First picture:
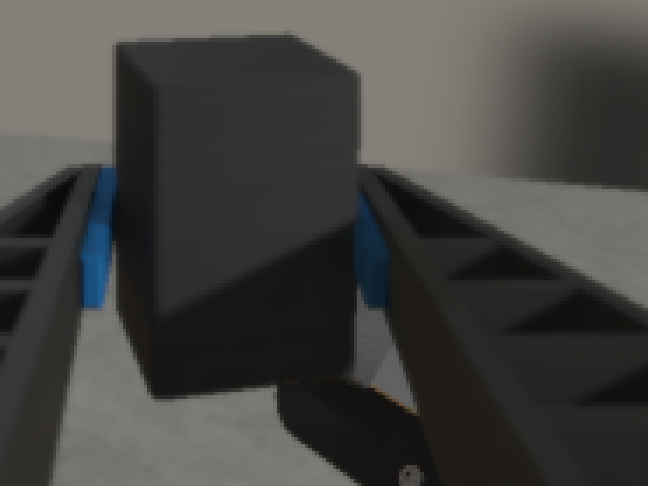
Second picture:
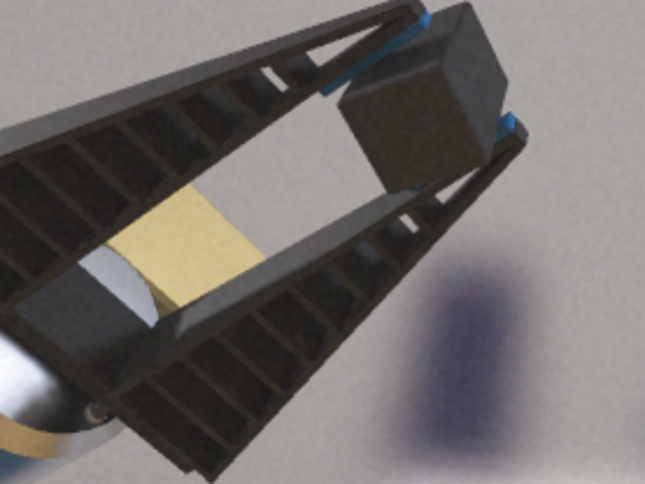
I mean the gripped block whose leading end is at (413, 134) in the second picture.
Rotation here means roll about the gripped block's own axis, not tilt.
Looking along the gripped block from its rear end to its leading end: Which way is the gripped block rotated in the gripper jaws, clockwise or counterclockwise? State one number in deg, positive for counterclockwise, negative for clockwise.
14

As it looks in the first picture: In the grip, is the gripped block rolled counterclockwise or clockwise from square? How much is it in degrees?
counterclockwise, 14°

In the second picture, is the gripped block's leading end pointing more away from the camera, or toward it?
toward

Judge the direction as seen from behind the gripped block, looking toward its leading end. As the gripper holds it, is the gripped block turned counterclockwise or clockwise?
counterclockwise

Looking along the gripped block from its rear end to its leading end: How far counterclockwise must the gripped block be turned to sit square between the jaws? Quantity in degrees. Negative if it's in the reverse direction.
-14
